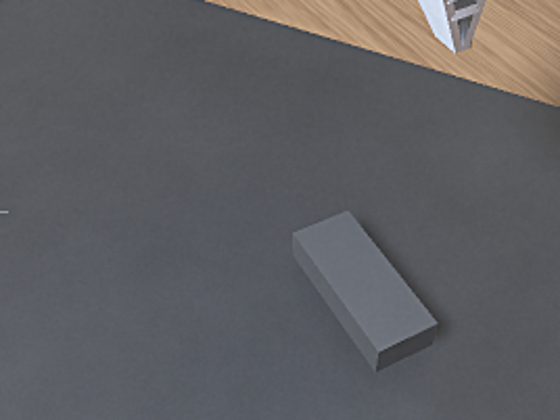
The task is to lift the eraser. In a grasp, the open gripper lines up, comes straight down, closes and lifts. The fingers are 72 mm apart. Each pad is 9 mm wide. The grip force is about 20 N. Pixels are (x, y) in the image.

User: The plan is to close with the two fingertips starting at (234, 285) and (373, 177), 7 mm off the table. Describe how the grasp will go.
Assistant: It slips out as the fingers close.
